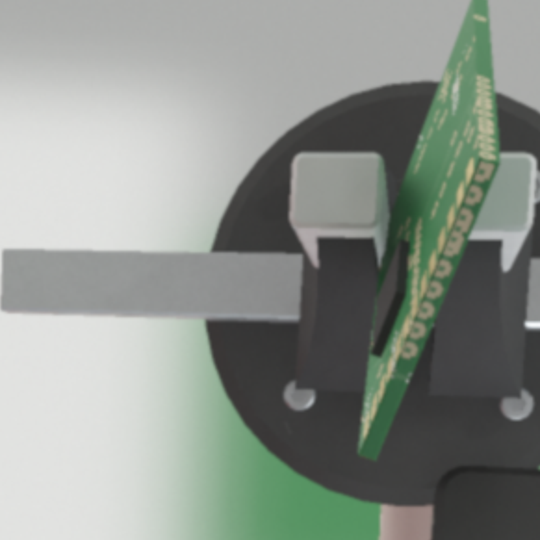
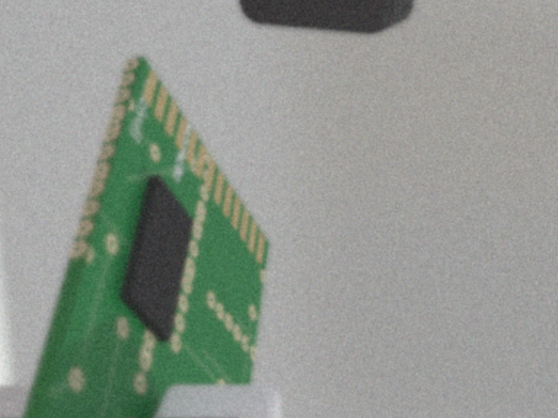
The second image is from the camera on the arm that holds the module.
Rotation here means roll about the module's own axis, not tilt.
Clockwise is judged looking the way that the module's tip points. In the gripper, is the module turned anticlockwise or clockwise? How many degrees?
Anticlockwise, 17°
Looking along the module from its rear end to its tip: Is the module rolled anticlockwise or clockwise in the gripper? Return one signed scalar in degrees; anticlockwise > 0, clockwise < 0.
17
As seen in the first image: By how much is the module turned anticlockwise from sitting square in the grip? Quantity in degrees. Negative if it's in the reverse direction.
-17
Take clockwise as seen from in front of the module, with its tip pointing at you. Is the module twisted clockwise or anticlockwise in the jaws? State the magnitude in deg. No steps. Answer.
Clockwise, 17°
